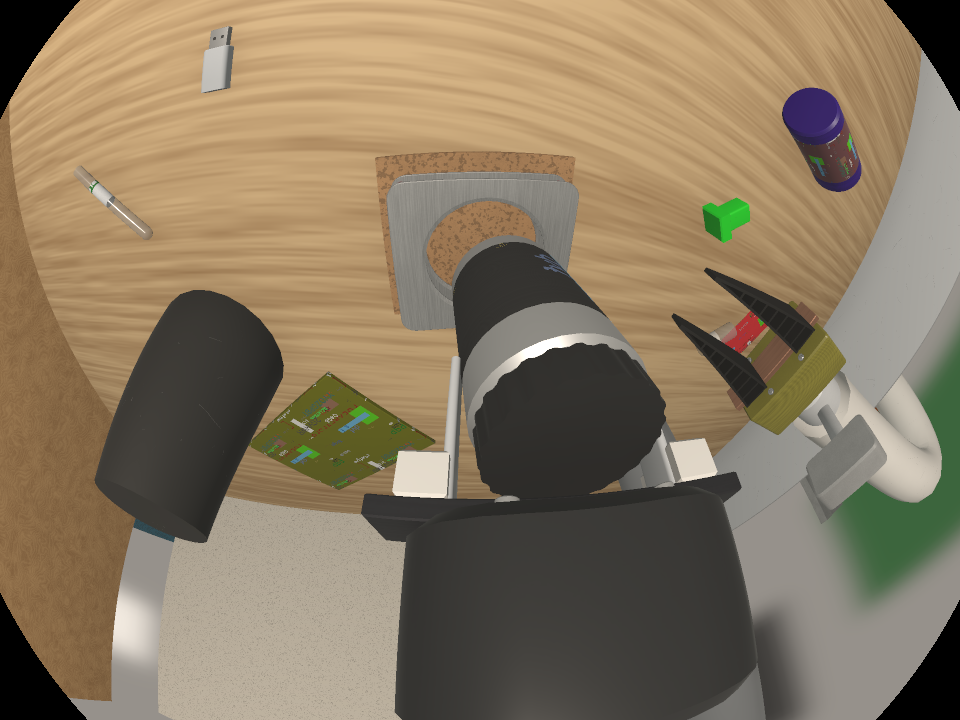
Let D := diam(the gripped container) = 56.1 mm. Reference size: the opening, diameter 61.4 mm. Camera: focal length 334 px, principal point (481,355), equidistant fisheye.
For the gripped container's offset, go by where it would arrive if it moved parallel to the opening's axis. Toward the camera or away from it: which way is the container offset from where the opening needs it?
Away
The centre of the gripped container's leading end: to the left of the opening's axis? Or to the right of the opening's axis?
right
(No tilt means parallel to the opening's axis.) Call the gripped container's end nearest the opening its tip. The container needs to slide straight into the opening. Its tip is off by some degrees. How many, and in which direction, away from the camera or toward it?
7 degrees, away from the camera.
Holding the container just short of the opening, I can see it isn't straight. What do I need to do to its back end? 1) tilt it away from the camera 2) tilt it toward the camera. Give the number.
1
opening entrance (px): (486,259)
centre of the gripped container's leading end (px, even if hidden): (505,286)
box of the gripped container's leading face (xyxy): [455, 238, 553, 329]
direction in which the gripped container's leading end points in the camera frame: [-0.12, -0.57, 0.81]
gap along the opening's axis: 4 mm
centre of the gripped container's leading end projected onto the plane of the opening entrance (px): (504,282)
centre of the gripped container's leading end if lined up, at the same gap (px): (487,263)
